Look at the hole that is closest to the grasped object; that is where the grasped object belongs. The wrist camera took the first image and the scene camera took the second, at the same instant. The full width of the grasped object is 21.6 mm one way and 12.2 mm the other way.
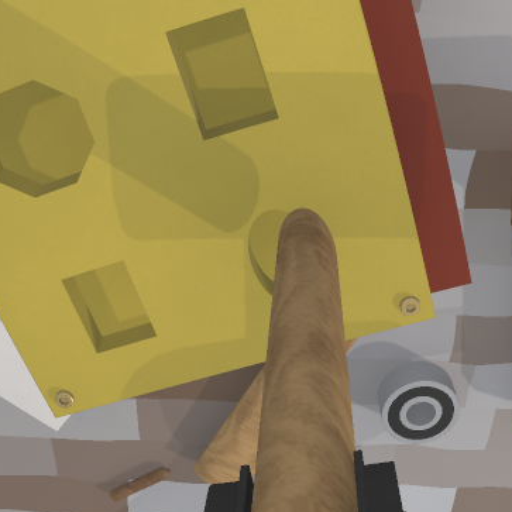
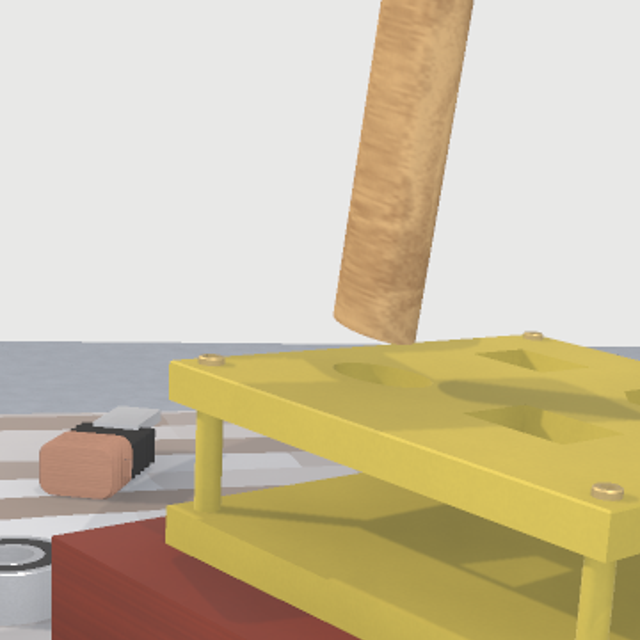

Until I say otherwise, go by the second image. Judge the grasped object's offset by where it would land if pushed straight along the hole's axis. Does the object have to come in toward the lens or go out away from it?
out

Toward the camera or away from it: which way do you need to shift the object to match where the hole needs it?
Away

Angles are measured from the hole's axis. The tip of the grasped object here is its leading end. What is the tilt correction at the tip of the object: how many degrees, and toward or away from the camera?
5° toward the camera

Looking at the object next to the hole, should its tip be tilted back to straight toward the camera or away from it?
Its tip should be tilted back toward the camera.

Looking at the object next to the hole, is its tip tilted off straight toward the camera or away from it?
Its tip is tilted off away from the camera.

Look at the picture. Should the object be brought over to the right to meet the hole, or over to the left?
right

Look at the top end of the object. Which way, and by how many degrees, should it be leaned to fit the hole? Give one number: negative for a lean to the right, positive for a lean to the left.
+6°
